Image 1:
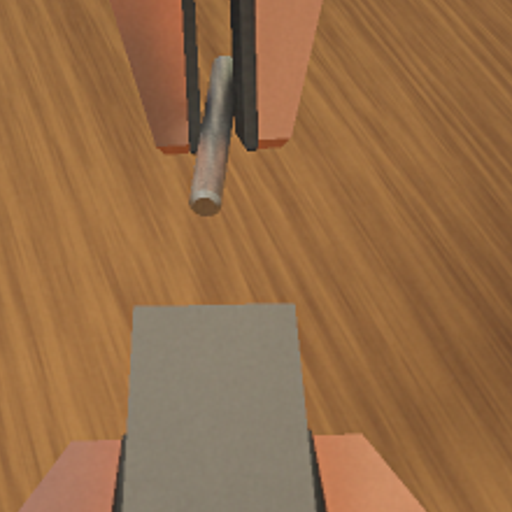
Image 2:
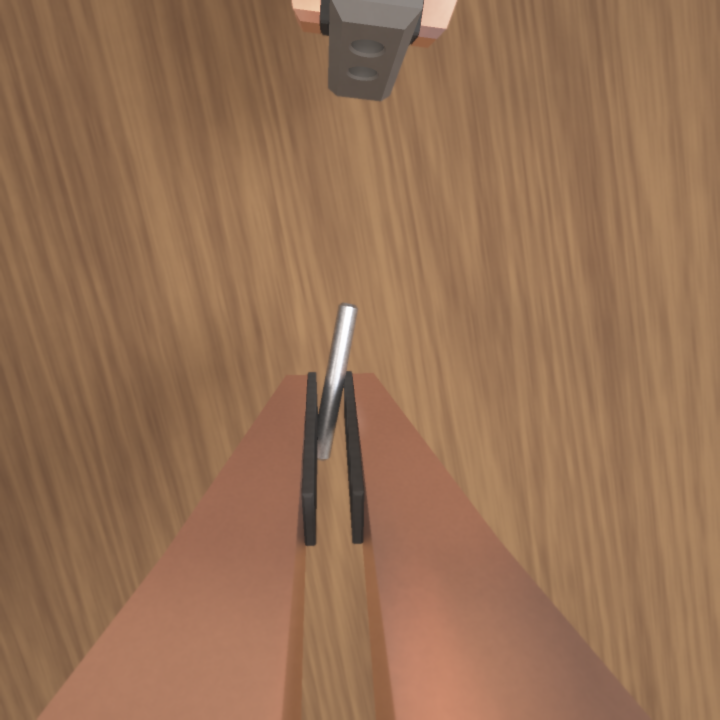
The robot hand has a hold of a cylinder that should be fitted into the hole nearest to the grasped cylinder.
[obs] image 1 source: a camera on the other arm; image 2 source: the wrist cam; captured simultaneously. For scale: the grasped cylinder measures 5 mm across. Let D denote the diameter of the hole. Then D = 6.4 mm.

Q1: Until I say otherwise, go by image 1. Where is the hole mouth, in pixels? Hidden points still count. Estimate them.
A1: (220, 450)
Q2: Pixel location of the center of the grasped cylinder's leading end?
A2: (204, 206)
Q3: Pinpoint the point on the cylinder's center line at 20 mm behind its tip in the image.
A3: (216, 130)
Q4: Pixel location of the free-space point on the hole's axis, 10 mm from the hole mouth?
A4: (218, 391)
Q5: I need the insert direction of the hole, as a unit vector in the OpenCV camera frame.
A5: [0.04, 0.72, -0.69]
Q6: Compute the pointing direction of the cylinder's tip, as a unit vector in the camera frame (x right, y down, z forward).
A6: [-0.07, 0.75, -0.65]
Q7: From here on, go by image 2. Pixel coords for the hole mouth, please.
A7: (362, 73)
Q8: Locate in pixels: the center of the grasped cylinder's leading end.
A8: (348, 303)
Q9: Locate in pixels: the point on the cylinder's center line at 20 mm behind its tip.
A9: (334, 383)
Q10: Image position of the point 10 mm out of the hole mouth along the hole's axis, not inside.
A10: (358, 121)
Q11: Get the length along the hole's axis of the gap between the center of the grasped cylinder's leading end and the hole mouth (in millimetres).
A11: 51.0
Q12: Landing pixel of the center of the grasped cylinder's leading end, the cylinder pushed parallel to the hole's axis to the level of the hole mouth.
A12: (368, 76)
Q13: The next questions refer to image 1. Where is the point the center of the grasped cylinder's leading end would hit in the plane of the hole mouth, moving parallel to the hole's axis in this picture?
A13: (208, 455)
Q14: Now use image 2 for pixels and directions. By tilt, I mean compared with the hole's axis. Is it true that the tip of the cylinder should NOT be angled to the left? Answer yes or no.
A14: no
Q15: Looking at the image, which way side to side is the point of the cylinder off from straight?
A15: Right
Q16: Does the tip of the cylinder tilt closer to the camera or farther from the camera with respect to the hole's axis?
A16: Farther
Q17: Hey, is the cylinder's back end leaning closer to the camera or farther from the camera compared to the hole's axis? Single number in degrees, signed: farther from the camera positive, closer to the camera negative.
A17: -3
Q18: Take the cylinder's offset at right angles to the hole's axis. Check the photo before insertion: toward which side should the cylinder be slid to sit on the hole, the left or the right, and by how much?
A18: The left, 1.3 mm
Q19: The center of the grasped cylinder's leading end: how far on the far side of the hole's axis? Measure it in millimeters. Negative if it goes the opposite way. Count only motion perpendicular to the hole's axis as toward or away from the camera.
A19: 0.9
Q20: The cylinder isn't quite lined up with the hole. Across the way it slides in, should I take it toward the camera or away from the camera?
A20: toward
